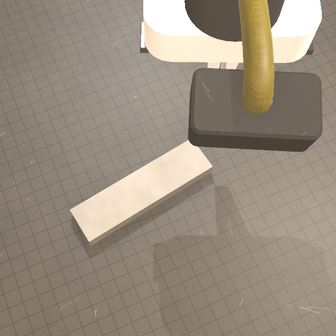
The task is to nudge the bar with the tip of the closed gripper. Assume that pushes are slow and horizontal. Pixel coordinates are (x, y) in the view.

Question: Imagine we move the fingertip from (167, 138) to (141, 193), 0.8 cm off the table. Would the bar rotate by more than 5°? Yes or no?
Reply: Yes
